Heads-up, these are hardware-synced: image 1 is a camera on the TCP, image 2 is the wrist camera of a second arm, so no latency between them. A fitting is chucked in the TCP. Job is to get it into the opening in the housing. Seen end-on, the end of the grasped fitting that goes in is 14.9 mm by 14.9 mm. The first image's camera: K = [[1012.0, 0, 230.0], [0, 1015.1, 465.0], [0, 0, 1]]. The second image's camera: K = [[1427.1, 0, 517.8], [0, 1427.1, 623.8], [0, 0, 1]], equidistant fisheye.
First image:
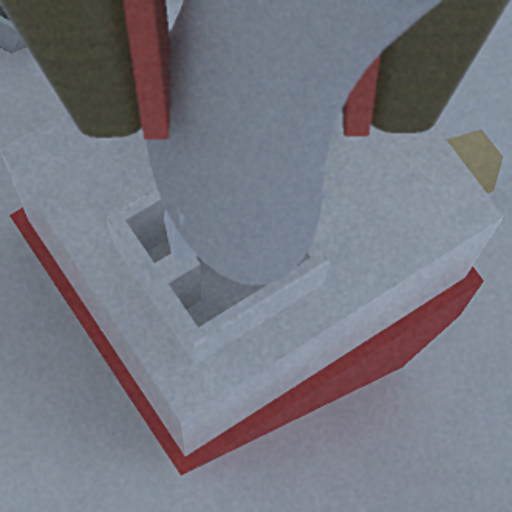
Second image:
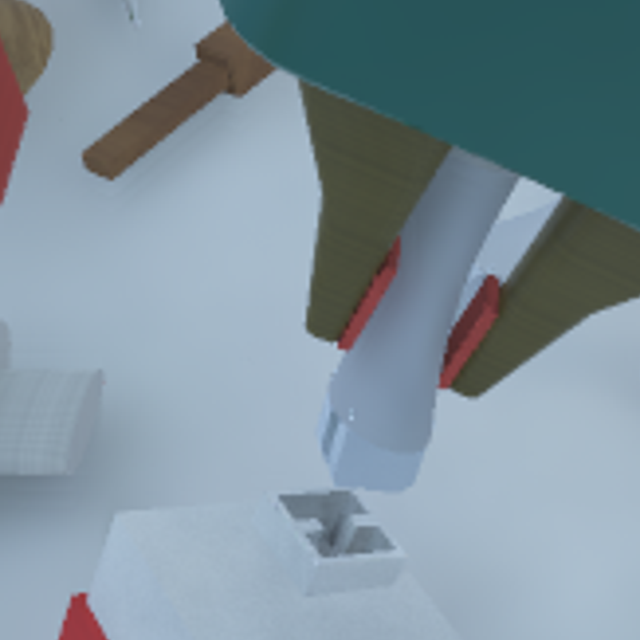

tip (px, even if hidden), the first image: (220, 195)
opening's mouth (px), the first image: (217, 238)
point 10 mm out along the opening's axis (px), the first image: (218, 203)
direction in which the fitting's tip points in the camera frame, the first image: [-0.12, 0.11, 0.99]
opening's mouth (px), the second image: (336, 522)
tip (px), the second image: (359, 472)
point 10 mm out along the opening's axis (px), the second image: (356, 480)
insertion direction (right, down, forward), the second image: [-0.42, 0.71, 0.56]
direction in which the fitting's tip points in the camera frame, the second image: [-0.32, 0.79, 0.52]
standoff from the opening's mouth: 12 mm
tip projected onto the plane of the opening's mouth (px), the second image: (335, 522)
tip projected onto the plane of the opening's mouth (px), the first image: (220, 238)
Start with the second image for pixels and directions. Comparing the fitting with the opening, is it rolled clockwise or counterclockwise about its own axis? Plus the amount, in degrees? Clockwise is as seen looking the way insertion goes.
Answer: 20° clockwise
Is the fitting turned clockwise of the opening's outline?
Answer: Yes.
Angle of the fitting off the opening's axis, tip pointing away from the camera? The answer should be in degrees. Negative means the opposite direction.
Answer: -4
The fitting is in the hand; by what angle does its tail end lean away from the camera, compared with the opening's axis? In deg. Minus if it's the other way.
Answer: +4
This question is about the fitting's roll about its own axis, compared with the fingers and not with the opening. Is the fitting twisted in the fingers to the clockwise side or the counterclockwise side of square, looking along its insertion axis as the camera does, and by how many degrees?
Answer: the counterclockwise side, 13 degrees
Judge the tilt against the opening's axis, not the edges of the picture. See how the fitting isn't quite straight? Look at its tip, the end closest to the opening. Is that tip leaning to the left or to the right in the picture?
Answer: Right
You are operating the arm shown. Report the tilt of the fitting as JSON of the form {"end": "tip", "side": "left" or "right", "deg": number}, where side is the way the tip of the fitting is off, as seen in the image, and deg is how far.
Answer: {"end": "tip", "side": "right", "deg": 7}
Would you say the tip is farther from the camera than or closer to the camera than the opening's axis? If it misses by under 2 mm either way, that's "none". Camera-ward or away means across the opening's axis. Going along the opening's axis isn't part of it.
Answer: none
